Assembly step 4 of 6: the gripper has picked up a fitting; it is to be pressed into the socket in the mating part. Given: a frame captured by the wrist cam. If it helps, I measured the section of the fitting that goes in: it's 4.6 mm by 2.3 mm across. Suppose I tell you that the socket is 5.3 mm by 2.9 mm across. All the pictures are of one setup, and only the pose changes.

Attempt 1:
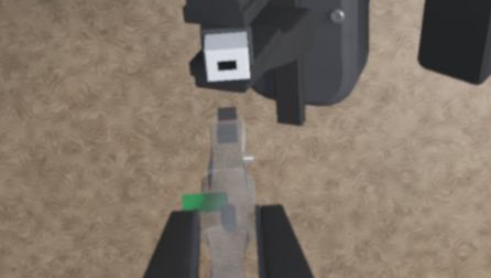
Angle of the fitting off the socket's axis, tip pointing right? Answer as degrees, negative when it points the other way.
0

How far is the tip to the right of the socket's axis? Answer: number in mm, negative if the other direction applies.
0

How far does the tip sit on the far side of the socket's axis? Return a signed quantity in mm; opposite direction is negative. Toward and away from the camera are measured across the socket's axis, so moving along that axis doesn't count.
0

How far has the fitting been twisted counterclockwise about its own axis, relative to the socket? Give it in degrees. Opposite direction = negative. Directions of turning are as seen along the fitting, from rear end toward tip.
0
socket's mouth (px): [227, 65]
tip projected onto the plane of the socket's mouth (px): [227, 65]
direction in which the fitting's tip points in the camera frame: [0.02, -0.47, 0.88]
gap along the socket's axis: 24 mm

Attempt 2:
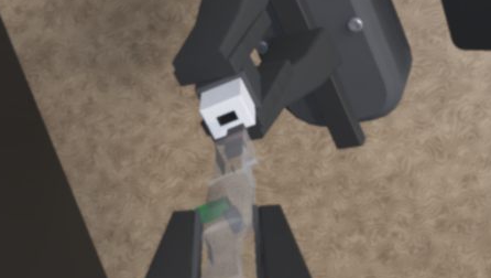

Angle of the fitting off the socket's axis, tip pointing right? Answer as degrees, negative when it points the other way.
2

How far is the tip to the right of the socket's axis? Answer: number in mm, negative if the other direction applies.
3

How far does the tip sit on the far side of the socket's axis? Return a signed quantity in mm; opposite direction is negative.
-2

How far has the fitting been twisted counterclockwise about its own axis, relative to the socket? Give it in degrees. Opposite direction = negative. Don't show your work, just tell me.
1
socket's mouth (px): [227, 118]
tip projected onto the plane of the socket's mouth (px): [237, 110]
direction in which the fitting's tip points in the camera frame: [0.07, -0.36, 0.93]
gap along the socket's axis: 10 mm

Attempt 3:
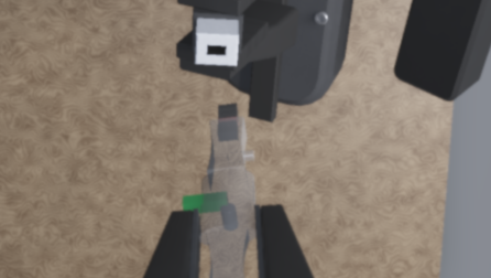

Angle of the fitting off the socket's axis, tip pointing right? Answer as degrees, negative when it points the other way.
0

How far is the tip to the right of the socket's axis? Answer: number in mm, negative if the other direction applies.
3

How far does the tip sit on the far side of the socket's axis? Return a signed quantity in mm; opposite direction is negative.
2

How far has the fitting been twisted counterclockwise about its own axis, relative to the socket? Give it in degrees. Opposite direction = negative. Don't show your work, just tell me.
11
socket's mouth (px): [216, 50]
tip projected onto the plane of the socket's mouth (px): [227, 56]
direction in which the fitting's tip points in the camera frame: [0.02, -0.49, 0.87]
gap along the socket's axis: 28 mm

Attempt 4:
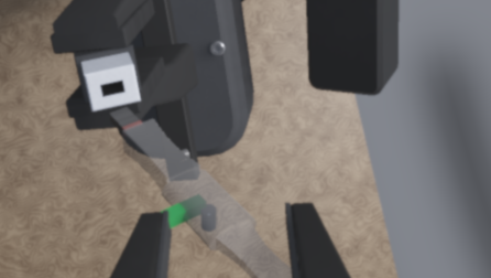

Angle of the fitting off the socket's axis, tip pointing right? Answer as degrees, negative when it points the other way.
-18

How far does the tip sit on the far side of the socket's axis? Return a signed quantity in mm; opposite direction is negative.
6

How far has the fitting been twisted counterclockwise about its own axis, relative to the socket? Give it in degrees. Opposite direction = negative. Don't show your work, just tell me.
-3
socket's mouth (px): [112, 88]
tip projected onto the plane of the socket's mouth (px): [117, 110]
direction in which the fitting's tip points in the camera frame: [-0.56, -0.47, 0.69]
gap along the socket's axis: 2 mm

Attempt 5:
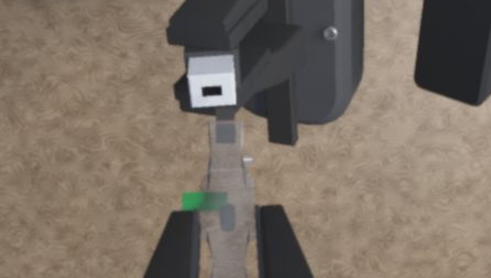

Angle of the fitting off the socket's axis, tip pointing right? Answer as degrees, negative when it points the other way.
-1

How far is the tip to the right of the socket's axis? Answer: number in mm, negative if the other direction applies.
3

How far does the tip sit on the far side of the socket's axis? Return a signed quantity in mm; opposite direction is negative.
-1

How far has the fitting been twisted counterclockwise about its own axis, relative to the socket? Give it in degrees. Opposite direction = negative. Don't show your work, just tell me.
-4
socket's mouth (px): [211, 91]
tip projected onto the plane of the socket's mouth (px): [225, 87]
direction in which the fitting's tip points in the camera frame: [0.00, -0.47, 0.88]
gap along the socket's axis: 12 mm
